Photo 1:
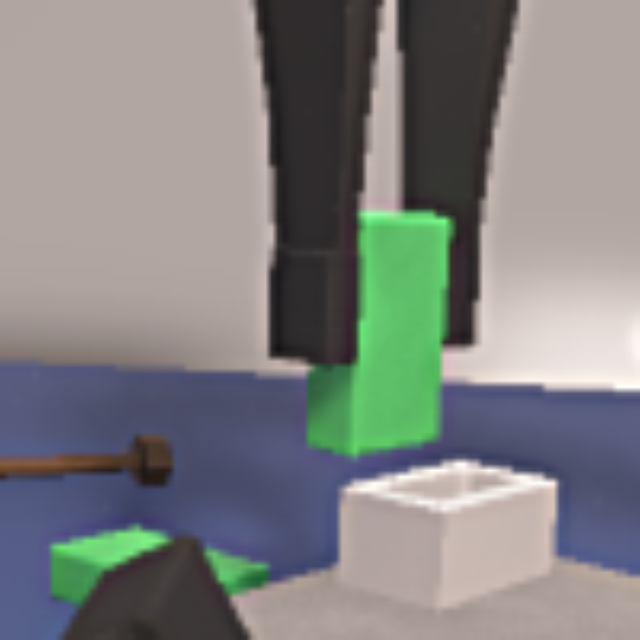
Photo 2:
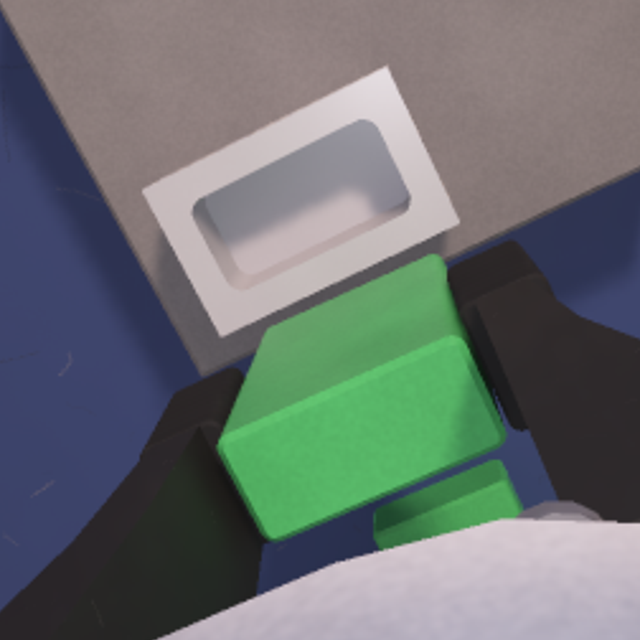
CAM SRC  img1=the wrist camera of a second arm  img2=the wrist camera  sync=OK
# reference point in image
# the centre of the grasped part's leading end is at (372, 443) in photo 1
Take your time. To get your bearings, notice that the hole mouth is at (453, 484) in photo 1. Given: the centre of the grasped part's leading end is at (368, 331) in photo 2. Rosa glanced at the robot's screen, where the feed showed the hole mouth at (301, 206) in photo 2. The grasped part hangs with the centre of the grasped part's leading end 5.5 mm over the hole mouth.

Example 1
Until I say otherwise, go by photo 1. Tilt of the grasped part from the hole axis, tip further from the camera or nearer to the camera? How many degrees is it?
0 degrees
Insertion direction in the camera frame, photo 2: [0.02, -0.25, 0.97]
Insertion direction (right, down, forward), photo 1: [-0.06, 0.98, 0.19]

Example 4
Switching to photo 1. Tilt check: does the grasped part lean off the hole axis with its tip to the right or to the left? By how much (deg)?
0 degrees
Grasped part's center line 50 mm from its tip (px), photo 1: (385, 218)
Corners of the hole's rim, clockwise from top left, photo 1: (376, 488), (465, 467), (526, 480), (439, 502)
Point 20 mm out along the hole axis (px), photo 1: (459, 393)
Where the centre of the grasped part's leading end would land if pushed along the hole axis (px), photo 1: (371, 467)
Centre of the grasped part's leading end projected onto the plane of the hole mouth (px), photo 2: (368, 322)

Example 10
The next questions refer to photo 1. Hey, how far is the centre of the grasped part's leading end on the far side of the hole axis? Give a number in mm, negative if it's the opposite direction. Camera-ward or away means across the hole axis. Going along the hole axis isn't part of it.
12

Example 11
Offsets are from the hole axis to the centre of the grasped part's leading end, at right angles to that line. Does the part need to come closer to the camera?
Yes.
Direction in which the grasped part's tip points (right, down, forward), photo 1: [-0.06, 0.98, 0.19]

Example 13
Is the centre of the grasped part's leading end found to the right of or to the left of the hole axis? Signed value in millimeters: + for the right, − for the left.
-18
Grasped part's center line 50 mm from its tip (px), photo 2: (361, 442)
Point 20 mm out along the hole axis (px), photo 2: (290, 226)

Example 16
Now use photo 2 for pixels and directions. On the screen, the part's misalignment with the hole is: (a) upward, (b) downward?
(b) downward

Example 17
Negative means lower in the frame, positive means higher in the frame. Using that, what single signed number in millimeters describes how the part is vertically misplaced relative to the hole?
-19 mm

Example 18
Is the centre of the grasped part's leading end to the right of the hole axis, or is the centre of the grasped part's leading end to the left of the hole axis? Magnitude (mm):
Right, 11 mm

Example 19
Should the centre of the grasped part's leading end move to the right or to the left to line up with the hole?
Left
